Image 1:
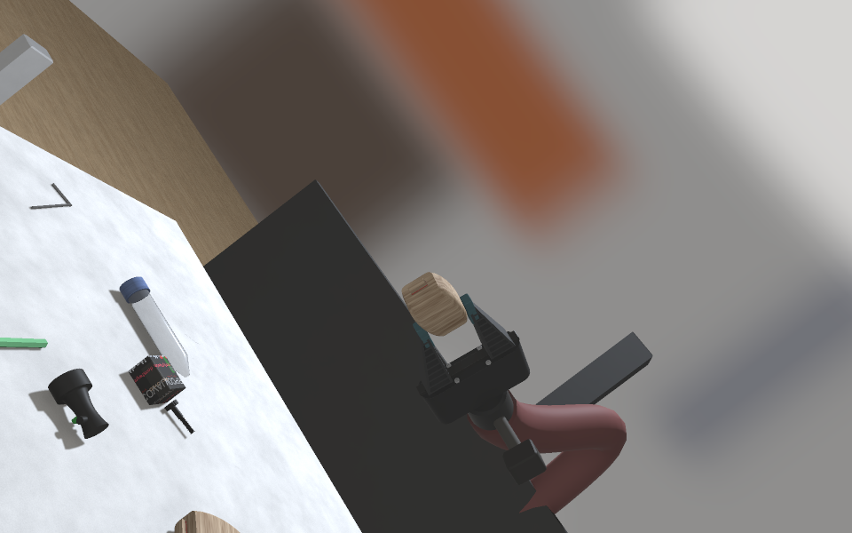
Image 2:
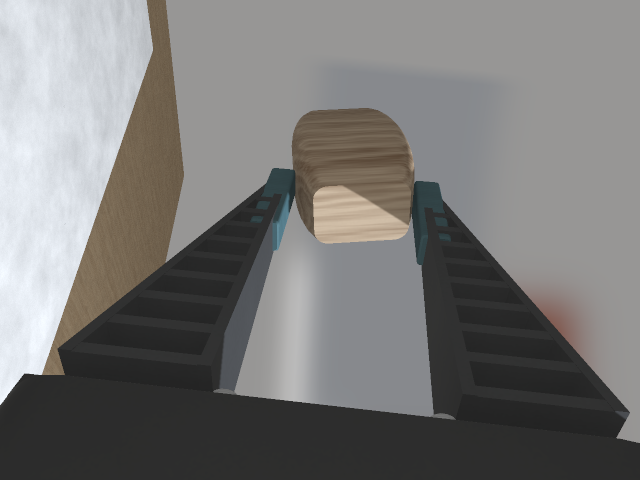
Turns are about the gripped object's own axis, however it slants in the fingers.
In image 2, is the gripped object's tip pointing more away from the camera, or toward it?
away
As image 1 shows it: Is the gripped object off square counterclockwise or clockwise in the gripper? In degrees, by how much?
4.5 degrees clockwise
